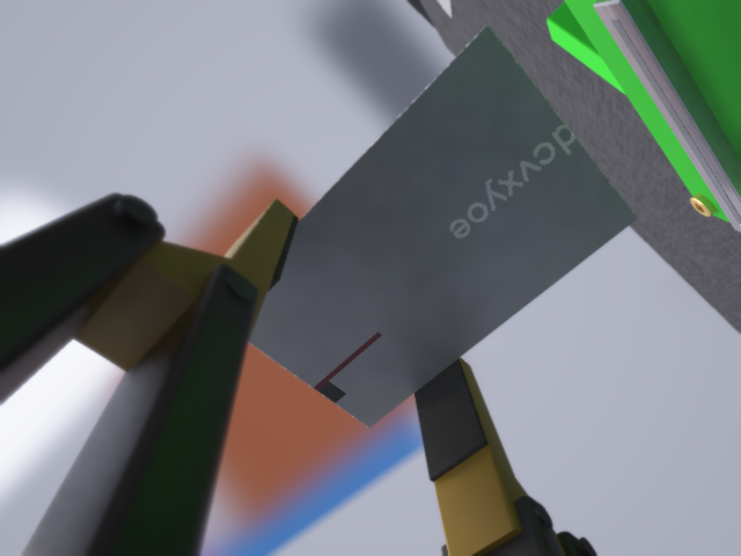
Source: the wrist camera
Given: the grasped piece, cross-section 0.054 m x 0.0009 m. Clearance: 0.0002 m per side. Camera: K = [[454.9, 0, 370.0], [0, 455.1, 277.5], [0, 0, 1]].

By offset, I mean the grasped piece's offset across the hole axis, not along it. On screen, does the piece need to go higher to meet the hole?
No
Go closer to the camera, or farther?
Farther.
